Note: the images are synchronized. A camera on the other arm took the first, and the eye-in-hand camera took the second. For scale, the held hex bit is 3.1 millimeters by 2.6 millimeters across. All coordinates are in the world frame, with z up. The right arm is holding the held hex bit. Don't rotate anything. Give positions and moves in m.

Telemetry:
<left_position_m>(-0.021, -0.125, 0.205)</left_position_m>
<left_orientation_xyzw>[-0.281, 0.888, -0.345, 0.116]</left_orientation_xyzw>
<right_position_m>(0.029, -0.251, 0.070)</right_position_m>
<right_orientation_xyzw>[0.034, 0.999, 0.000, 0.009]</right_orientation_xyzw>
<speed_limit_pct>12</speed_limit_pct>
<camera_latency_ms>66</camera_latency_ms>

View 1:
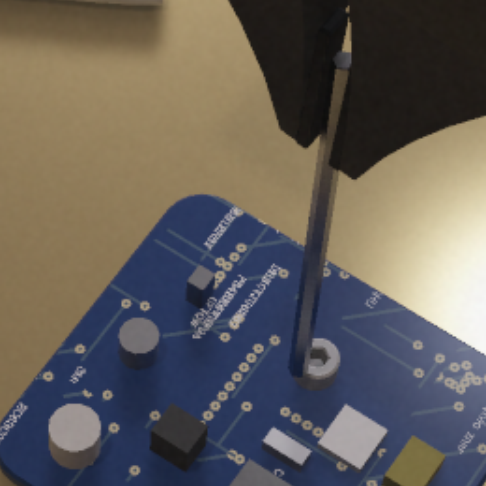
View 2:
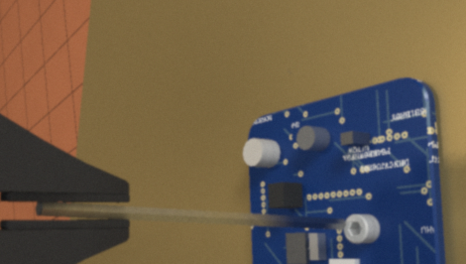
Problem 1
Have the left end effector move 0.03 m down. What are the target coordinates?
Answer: (-0.021, -0.125, 0.175)
